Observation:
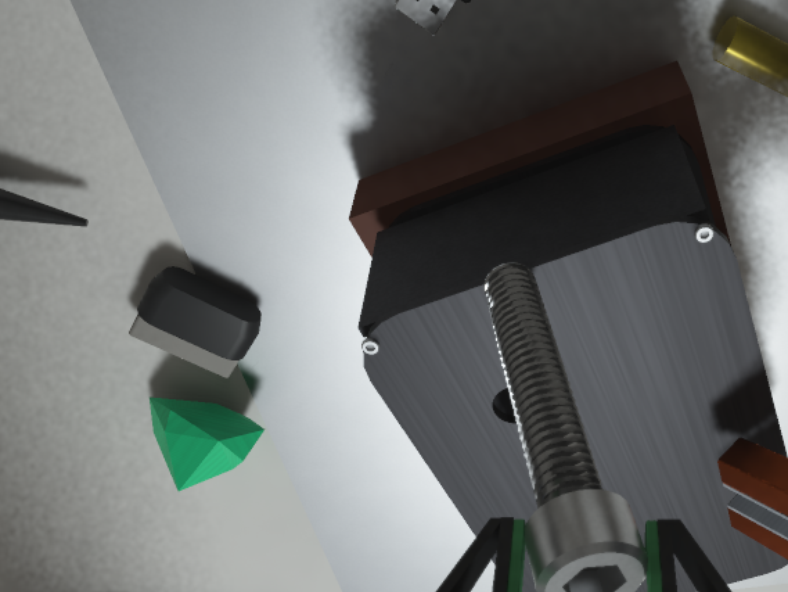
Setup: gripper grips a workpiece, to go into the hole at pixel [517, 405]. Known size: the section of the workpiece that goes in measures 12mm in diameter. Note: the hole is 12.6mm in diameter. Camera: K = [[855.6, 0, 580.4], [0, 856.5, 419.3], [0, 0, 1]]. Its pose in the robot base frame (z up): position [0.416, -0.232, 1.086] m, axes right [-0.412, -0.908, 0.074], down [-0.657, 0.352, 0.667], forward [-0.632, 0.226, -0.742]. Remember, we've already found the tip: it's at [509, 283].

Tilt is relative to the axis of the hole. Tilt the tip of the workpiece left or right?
Right

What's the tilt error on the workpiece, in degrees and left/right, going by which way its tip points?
9° left

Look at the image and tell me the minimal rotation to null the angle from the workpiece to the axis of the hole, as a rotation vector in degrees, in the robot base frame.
[-6, 7, 0]

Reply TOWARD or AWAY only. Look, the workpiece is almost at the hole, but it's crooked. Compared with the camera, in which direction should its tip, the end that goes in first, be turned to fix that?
AWAY

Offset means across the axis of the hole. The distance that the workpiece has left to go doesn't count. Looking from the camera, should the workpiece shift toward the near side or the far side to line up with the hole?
Far side

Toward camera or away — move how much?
38.7 mm away from the camera.

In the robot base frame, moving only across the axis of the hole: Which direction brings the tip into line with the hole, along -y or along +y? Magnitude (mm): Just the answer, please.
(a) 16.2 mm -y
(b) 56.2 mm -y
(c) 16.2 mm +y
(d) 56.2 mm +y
c

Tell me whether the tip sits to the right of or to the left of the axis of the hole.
Left
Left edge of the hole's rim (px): [492, 405]
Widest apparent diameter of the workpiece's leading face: 52 px
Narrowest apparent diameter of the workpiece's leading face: 42 px
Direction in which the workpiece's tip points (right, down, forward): [-0.22, -0.70, 0.68]
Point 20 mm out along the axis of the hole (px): [518, 460]
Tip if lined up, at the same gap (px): [517, 413]
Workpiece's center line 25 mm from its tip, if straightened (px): [511, 351]
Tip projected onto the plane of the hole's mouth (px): [509, 275]
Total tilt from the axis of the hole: 9 deg
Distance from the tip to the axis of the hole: 38.7 mm
